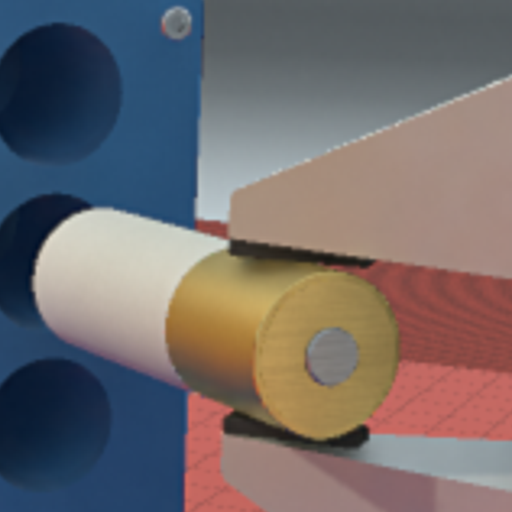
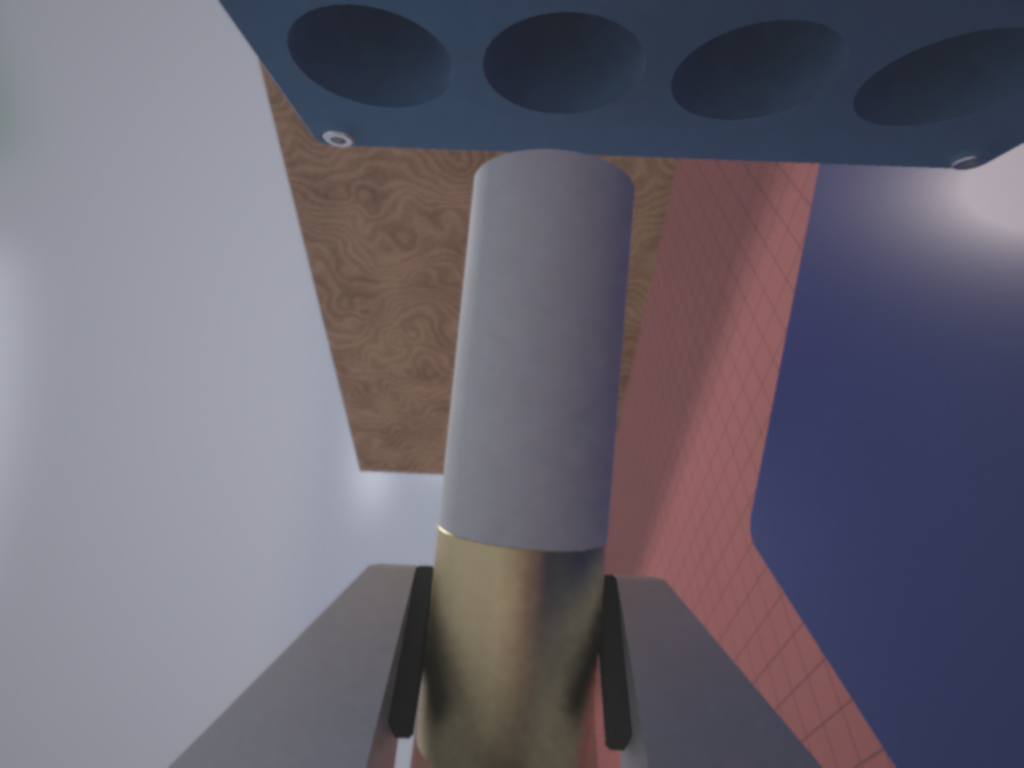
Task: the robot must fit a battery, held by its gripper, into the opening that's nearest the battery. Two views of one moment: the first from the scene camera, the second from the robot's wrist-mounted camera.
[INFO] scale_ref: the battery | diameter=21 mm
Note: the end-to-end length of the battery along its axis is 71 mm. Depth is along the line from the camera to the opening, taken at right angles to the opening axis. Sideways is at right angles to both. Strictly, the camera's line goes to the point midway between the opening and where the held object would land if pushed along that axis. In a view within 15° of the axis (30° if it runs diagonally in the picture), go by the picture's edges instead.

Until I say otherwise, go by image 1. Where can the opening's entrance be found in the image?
(52, 263)
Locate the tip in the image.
(98, 278)
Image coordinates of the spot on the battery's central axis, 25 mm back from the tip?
(171, 303)
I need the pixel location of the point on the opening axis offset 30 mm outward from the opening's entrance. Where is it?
(132, 301)
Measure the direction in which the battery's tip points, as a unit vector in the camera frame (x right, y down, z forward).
[-0.40, -0.20, 0.90]
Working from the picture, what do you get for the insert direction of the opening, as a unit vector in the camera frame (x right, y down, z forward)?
[-0.39, -0.25, 0.89]
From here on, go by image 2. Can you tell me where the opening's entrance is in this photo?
(563, 70)
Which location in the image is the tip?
(553, 185)
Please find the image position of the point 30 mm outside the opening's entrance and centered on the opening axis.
(555, 287)
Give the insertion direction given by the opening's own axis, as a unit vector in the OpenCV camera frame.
[0.04, -1.00, 0.08]
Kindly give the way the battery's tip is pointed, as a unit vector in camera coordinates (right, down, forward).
[0.09, -0.99, 0.09]
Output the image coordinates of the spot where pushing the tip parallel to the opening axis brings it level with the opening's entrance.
(558, 67)
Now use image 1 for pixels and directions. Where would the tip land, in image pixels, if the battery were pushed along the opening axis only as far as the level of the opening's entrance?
(55, 258)
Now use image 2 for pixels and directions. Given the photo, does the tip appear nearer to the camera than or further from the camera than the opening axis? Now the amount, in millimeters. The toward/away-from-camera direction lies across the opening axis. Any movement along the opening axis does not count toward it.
0.6 mm nearer
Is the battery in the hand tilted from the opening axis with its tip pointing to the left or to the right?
Right
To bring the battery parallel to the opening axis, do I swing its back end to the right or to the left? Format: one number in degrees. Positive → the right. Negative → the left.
3
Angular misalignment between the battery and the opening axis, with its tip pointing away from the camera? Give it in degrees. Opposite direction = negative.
1
